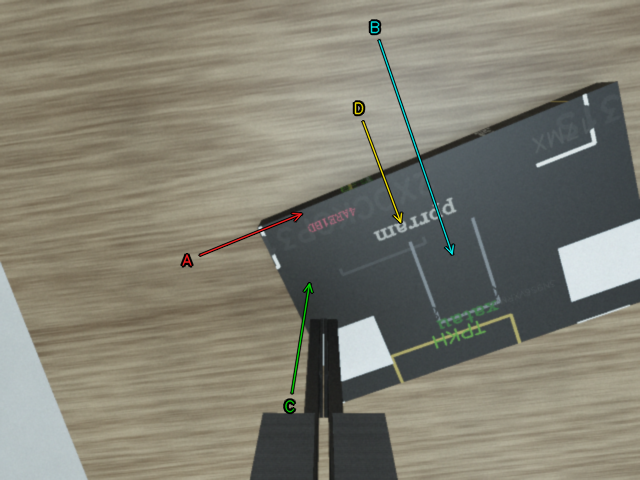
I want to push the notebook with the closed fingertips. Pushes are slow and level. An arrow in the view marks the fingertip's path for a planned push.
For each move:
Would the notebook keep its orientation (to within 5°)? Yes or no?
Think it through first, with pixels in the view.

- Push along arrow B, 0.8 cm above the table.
Center of mass: (457, 257)
Path: (379, 40) to (452, 253)
Looking along the push, its line passes 0.2 cm right of the center of mass.
That leaves almost no lever to turn it.
Answer: Yes
